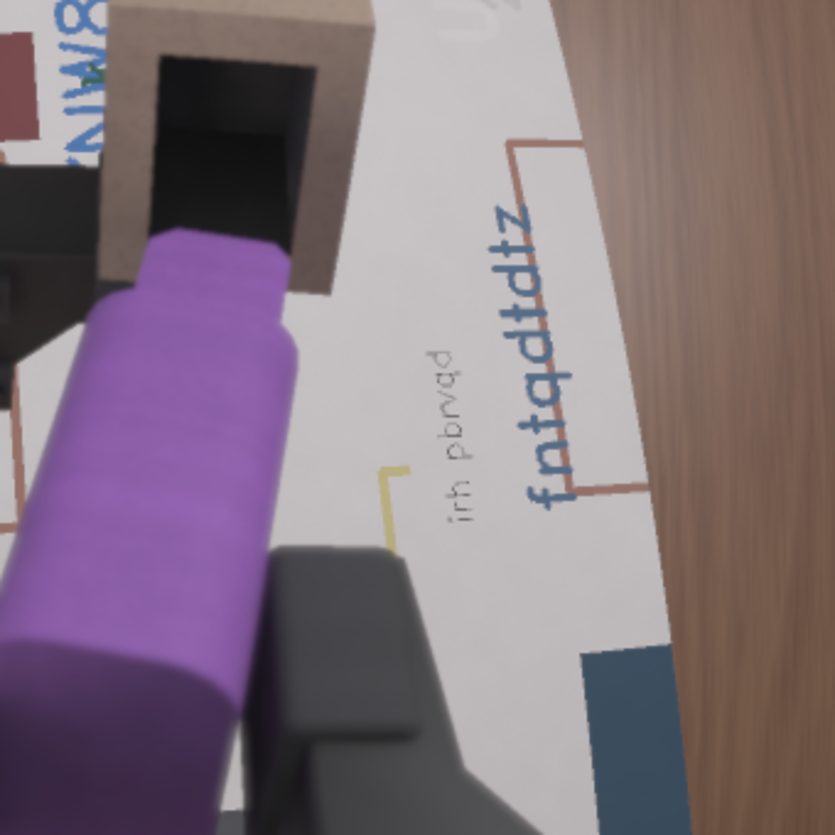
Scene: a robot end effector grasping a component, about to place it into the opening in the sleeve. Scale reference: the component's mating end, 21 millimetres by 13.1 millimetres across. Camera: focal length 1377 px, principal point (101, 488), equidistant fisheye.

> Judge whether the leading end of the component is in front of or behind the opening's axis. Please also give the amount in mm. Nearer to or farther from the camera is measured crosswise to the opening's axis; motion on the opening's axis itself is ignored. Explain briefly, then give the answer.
Tip at (219, 296), opening at (228, 159)
Gap along the axis ≈ 10.8 mm
Pushed straight in, it lands at (220, 232)
Its miss has a component of 73.5 px away from the viewer
Scale that way ≈ 7.9 px/mm
Offset = 73.5 / 7.9 = 9.3 mm
So: 9.3 mm behind
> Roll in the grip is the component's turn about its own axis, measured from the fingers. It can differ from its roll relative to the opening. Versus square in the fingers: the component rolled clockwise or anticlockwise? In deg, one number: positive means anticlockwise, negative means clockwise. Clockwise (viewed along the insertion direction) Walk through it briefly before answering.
Across its tip, its midline runs from (173, 288) to (266, 303)
Square in the fingers, that would run from (173, 288) to (266, 303)
So it's rolled about 0°
So: 0
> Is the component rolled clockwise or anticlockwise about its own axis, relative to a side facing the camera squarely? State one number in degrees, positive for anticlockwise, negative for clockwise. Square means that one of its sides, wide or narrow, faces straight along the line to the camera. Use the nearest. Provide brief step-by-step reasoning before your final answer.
Across its tip, its midline runs from (173, 288) to (266, 303)
Square to the camera, that would run from (174, 285) to (265, 306)
So it's rolled about 5° anticlockwise
So: 5
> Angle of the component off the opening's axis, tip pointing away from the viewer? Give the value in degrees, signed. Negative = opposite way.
-1
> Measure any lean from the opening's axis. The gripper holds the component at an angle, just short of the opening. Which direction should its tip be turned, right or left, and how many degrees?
Left, 8 degrees
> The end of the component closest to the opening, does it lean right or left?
It leans right.
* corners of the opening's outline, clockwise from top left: (158, 53), (318, 66), (291, 256), (146, 245)
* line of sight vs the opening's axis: 33°
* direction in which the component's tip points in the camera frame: [0.21, -0.73, 0.65]
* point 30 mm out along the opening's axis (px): (227, 352)
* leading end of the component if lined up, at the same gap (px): (228, 220)
